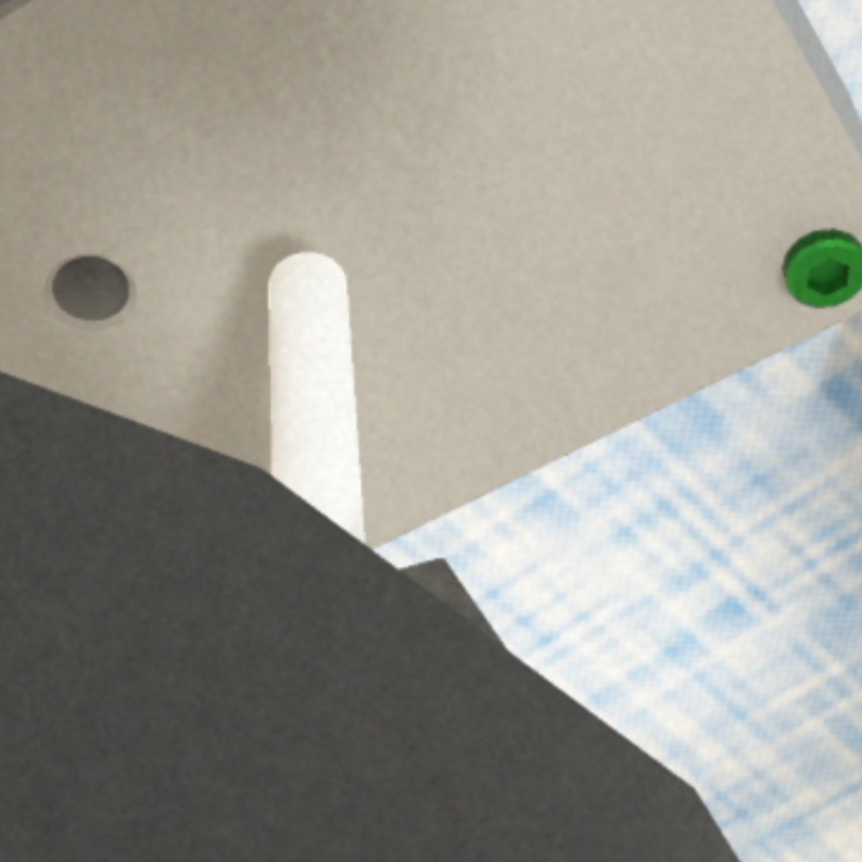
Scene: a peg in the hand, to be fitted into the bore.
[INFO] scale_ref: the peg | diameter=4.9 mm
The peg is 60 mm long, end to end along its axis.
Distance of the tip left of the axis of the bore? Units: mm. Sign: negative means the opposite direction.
-14.3

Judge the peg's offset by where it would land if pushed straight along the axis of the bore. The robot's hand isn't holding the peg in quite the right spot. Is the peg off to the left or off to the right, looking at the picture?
It's off to the right.

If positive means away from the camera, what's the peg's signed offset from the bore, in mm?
-8.2 mm

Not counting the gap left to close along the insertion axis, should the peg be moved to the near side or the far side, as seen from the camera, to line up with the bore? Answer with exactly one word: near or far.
far

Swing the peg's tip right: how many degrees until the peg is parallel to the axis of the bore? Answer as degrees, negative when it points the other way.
0
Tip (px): (307, 282)
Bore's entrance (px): (90, 292)
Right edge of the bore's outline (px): (129, 294)
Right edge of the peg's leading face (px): (346, 283)
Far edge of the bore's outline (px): (90, 325)
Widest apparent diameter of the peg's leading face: 78 px
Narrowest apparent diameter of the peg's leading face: 64 px
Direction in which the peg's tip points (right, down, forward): [0.00, -0.61, 0.80]
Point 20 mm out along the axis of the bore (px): (72, 471)
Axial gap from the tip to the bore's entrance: 10.2 mm
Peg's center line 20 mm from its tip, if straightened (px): (314, 477)
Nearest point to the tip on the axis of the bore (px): (81, 379)
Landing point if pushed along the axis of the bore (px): (304, 198)
